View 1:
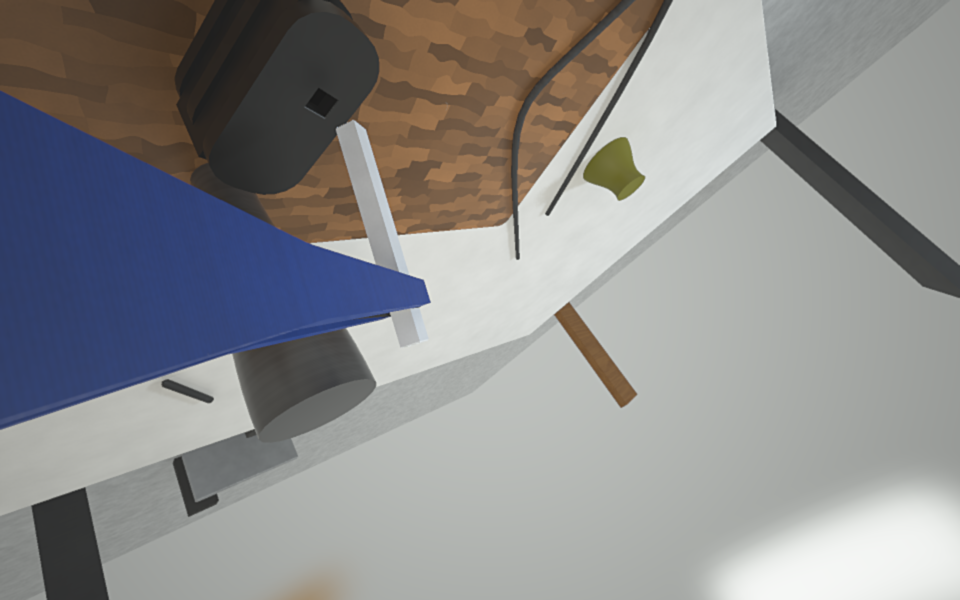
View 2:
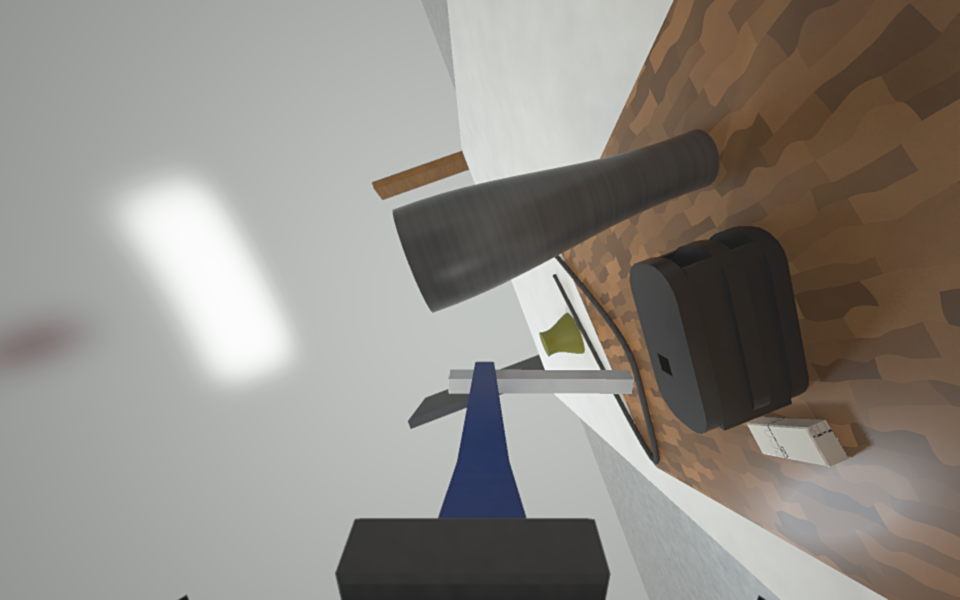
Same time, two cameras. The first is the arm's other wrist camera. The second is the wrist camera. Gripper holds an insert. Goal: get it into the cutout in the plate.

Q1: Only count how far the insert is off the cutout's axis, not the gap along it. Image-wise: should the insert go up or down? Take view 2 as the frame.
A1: Up

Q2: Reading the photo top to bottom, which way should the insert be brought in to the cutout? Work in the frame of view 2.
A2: Toward the top

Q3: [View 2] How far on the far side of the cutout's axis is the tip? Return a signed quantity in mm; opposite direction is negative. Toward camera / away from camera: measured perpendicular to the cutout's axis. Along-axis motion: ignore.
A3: 4

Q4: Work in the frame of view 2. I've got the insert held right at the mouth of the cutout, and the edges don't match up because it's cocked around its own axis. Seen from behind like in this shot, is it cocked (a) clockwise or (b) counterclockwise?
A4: a

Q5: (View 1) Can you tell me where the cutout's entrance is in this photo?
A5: (321, 103)

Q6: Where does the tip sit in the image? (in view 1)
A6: (350, 128)

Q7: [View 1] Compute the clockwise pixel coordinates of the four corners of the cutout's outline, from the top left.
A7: (318, 88), (338, 100), (324, 118), (305, 107)

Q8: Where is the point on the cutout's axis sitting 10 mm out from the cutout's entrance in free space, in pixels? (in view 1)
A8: (332, 121)

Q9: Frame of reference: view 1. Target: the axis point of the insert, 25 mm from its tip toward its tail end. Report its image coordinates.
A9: (369, 191)

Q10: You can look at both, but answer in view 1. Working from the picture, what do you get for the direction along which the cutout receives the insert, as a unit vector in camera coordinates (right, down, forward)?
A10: [-0.52, -0.80, 0.30]

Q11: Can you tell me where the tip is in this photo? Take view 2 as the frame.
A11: (630, 381)

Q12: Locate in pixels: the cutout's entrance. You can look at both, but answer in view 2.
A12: (664, 364)

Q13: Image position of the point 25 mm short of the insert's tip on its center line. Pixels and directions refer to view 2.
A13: (576, 381)

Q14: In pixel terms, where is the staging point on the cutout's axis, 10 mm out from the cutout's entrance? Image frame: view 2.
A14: (644, 372)

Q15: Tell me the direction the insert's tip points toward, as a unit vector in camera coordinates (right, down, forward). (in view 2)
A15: [1.00, 0.00, 0.00]

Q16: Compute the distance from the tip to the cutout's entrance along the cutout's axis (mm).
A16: 16

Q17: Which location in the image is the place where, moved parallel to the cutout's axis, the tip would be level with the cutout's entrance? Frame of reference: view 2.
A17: (662, 369)

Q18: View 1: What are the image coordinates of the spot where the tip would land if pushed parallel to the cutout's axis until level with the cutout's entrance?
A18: (333, 100)

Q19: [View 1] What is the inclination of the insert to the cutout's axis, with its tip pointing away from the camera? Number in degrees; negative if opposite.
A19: -15

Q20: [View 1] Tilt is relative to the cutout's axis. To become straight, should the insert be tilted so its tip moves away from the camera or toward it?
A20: It should be tilted so its tip moves away from the camera.
